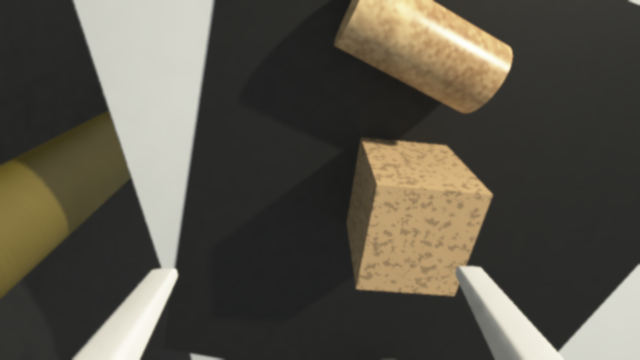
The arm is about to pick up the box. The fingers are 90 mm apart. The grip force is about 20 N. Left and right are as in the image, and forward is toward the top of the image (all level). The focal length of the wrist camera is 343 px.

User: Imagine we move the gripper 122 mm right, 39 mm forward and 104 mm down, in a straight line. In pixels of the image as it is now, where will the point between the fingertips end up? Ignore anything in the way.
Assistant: (538, 83)

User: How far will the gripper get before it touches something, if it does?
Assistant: About 151 mm
